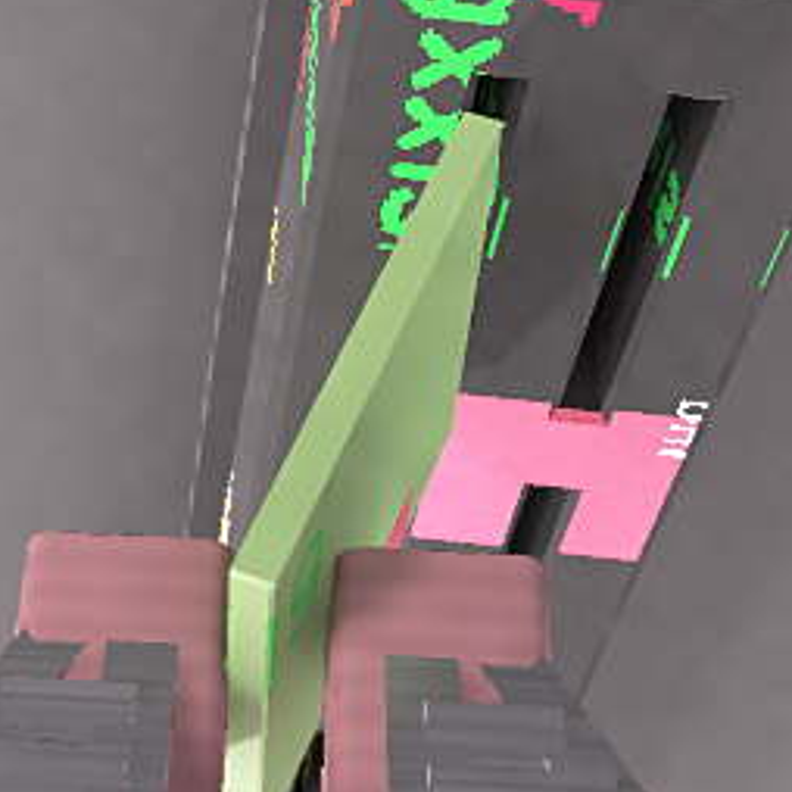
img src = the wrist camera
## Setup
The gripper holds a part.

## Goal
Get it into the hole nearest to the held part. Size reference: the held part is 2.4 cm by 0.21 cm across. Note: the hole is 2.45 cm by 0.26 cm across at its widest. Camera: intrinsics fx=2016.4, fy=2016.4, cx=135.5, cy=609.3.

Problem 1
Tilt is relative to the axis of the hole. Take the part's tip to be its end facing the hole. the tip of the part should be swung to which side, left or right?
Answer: left

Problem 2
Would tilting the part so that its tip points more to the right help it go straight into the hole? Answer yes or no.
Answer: no

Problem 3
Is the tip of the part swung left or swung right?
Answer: It's swung right.

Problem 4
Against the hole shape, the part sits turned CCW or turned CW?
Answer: CCW
